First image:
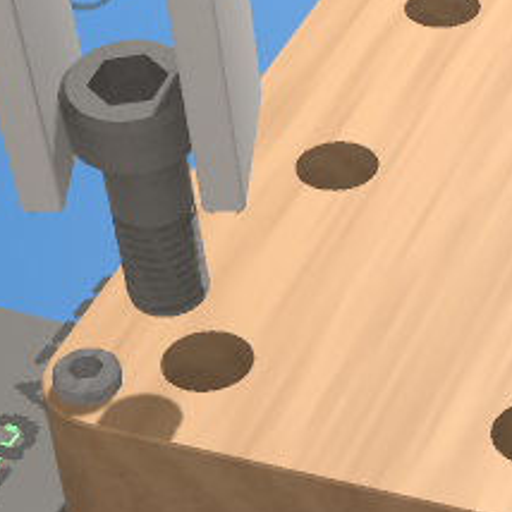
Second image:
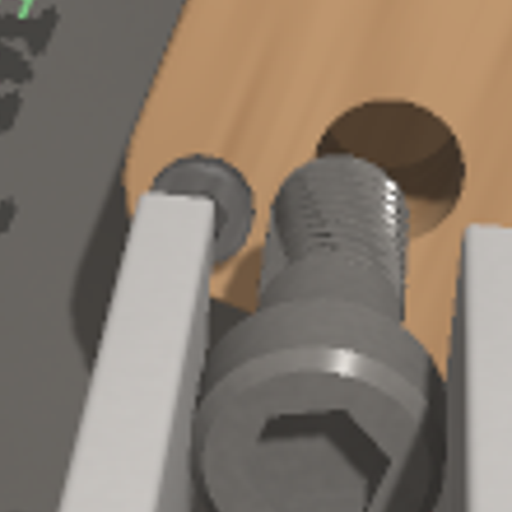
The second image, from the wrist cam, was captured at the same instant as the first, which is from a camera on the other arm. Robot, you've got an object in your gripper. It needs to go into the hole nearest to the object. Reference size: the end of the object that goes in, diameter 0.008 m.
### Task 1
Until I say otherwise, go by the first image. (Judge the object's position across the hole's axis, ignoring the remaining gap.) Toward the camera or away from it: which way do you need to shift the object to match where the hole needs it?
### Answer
Toward
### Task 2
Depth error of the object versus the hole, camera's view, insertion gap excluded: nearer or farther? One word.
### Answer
farther
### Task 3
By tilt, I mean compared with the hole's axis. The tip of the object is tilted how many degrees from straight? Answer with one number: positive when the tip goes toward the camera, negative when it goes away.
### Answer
-7°
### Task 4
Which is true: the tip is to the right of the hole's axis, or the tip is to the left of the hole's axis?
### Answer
left
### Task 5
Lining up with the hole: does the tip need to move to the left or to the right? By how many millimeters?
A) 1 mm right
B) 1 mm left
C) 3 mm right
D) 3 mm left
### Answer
C
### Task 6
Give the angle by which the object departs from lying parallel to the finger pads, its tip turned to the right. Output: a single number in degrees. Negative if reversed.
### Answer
0
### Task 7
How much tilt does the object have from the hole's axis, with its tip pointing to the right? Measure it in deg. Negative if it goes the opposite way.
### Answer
2
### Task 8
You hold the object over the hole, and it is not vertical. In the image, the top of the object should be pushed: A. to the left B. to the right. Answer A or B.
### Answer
B
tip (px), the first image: [169, 289]
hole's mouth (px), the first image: [207, 360]
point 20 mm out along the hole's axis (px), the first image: [184, 196]
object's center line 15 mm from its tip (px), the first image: [146, 174]
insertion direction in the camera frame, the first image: [0.02, 0.74, 0.67]
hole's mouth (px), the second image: [388, 172]
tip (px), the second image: [339, 214]
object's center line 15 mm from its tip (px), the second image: [327, 348]
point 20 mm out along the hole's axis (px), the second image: [384, 295]
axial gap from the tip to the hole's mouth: 9 mm
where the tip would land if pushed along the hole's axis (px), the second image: [344, 164]
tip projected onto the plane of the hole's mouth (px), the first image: [180, 359]
